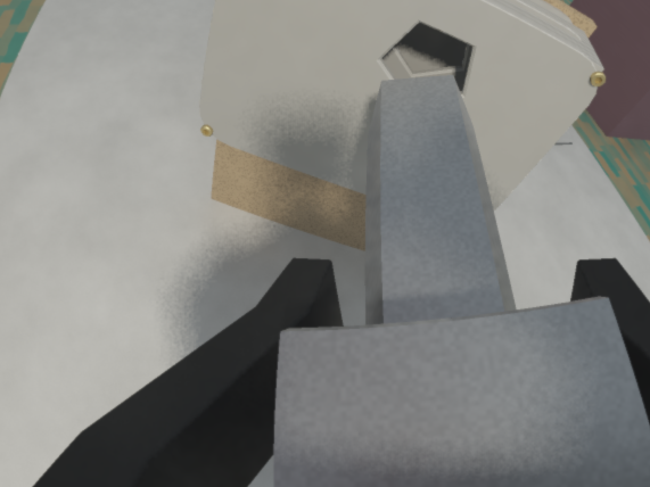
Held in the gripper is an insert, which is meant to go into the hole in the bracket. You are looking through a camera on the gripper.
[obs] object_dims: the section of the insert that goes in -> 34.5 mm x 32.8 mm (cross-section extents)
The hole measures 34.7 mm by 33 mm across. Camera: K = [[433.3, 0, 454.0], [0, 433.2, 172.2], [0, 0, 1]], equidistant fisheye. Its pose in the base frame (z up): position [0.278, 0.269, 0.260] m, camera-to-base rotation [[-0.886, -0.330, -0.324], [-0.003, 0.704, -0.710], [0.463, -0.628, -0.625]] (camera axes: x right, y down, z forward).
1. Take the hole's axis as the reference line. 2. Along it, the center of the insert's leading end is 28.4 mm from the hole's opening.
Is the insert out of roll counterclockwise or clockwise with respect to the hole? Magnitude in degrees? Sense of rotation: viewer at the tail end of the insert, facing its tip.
28 degrees counterclockwise
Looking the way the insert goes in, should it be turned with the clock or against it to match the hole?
With it
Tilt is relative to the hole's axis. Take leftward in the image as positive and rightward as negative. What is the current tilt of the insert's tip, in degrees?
7°
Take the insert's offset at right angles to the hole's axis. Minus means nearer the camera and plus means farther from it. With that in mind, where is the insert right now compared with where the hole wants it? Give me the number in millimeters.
+0.8 mm
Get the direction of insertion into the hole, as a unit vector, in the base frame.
[0.00, -1.00, 0.00]
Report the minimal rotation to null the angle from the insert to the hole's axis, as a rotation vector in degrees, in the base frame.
[-3, 0, -7]
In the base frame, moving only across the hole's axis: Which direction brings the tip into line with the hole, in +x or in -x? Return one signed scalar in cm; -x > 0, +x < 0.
0.10
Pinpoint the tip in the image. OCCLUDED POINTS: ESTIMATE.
[419, 114]
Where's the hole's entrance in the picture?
[428, 67]
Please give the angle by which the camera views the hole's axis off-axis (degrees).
31
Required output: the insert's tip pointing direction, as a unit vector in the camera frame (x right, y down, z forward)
[-0.12, -0.71, 0.70]
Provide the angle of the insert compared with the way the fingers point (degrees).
25
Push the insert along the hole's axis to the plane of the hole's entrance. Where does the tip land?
[424, 68]
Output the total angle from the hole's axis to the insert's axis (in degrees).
7
